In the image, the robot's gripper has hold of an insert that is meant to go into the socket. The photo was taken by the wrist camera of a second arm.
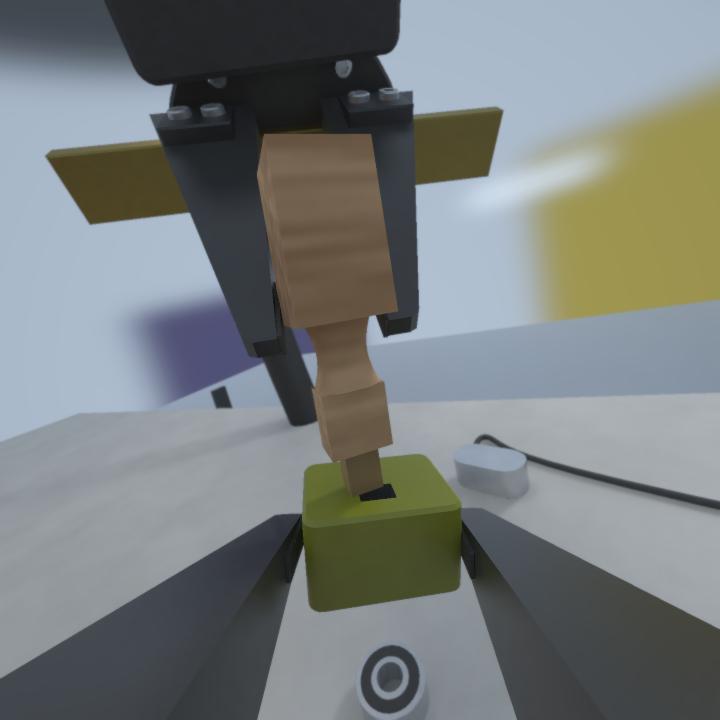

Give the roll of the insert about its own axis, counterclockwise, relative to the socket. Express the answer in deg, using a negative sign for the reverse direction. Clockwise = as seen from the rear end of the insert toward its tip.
12.4
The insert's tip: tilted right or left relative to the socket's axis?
right
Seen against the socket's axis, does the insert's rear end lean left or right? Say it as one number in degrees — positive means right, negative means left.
-6.3
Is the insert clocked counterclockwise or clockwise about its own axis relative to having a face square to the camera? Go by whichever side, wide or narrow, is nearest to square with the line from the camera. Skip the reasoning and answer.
counterclockwise
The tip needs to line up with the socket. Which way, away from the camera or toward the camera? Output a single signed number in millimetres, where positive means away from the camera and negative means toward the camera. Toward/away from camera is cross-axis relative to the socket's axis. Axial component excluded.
-1.3
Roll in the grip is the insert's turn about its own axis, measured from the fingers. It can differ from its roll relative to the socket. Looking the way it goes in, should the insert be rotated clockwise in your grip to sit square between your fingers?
Yes
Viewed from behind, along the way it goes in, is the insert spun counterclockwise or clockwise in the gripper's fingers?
counterclockwise
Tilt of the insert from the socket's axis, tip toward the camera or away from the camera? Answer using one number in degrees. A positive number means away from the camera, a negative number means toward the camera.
1.6
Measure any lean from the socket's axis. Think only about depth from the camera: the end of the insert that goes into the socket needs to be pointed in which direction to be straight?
Toward the camera
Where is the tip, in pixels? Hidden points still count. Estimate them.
[363, 486]
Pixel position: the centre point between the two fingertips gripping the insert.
[335, 337]
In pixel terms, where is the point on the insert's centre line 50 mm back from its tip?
[315, 195]
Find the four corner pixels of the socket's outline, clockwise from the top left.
[357, 487], [390, 483], [397, 497], [360, 501]
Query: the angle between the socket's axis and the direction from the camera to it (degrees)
58.9°
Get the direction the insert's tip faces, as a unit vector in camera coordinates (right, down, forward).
[0.15, 0.97, 0.20]
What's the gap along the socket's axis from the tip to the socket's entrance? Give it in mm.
0.5 mm
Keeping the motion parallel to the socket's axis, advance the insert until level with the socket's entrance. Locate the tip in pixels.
[363, 488]
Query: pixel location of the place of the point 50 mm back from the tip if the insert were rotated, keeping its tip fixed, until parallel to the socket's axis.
[351, 194]
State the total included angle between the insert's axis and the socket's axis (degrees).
6.5°
